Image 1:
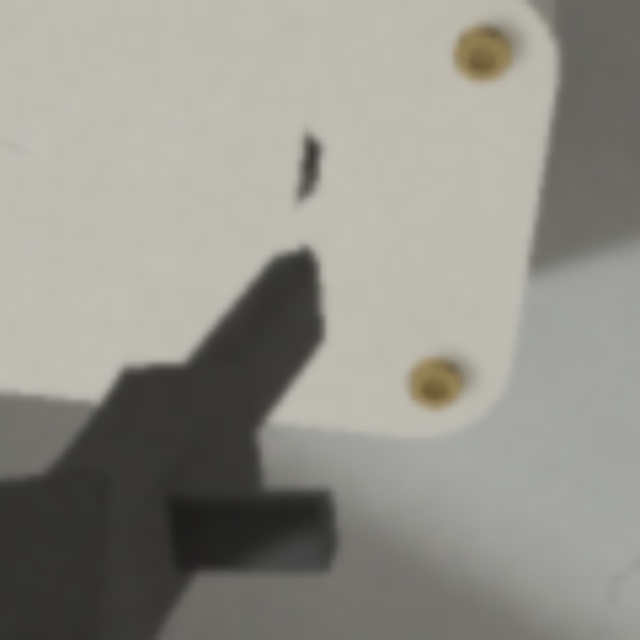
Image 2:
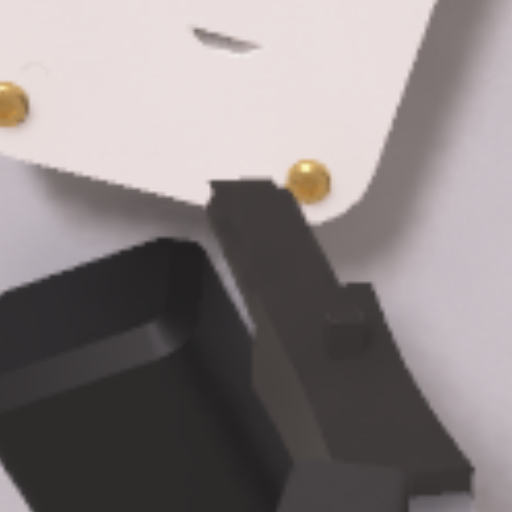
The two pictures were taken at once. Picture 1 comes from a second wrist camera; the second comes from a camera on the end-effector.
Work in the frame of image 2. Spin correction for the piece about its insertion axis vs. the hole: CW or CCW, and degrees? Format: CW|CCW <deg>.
CW 14

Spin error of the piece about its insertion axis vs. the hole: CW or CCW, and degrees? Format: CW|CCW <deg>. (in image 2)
CCW 14

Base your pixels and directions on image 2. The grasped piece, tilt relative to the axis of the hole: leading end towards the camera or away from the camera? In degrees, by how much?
Away, 10°

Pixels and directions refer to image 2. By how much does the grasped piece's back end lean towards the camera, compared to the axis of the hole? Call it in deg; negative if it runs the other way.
10

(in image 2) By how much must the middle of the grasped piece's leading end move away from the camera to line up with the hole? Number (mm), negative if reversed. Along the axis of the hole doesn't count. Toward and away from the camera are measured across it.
-1.6

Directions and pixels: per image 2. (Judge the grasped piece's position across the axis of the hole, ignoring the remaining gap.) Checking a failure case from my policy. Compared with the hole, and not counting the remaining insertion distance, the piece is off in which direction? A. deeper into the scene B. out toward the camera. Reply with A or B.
A
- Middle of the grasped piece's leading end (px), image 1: (314, 278)
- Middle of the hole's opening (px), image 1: (310, 168)
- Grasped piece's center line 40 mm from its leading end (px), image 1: (139, 501)
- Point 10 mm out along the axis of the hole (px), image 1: (302, 233)
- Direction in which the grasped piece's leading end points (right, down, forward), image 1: [0.35, -0.34, 0.87]
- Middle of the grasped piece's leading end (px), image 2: (239, 183)
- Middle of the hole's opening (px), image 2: (224, 44)
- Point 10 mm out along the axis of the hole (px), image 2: (219, 100)
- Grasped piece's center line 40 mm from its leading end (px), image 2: (345, 404)
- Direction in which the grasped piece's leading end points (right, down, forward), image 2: [-0.28, -0.44, 0.86]
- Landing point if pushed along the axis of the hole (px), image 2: (247, 62)
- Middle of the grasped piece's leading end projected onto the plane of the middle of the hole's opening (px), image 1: (330, 141)

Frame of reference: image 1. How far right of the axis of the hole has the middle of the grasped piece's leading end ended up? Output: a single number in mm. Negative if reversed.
1.2

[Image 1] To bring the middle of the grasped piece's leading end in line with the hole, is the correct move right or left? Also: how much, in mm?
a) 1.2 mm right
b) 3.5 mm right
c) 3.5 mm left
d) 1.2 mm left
d
